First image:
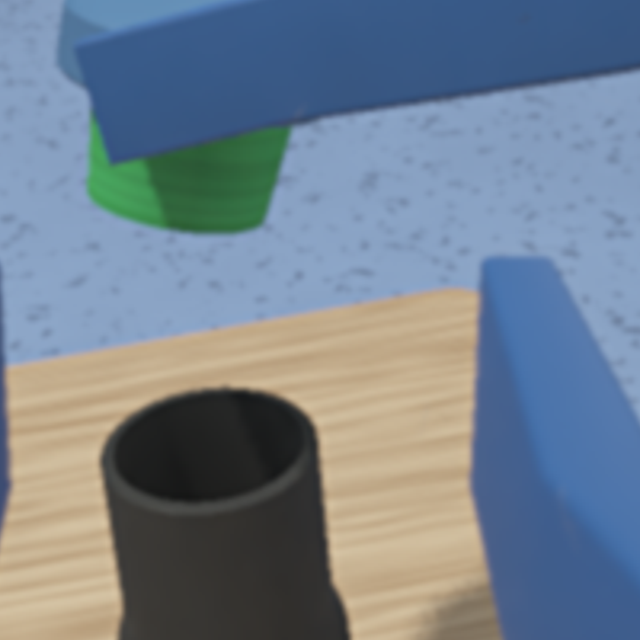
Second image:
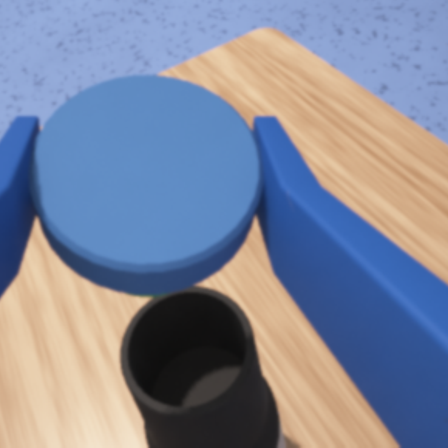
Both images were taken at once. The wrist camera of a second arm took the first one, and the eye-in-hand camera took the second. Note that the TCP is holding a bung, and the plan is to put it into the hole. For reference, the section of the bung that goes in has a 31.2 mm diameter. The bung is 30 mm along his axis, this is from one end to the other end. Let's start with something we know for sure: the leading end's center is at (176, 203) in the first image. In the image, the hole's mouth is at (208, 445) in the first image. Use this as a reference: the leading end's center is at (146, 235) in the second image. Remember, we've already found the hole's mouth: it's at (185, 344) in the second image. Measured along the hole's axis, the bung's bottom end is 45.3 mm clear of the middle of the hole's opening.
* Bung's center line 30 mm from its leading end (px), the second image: (146, 158)
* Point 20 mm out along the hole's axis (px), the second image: (170, 300)
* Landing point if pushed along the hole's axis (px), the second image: (184, 345)
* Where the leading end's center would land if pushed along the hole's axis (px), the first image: (208, 446)
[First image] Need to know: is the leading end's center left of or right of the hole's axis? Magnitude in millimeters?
Left, 0.2 mm
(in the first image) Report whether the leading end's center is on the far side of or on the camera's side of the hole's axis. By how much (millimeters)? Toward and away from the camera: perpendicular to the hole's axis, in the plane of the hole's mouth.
Camera's side, 0.4 mm
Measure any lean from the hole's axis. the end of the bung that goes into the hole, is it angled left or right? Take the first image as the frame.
left
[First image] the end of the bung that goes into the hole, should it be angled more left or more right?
right
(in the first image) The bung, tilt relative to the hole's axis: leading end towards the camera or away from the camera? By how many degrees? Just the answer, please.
Towards, 8°
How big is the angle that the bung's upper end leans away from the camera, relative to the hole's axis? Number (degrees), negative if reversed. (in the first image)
8
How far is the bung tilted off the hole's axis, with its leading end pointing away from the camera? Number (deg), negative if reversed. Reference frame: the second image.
16
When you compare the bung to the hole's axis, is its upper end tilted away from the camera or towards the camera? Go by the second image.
Towards
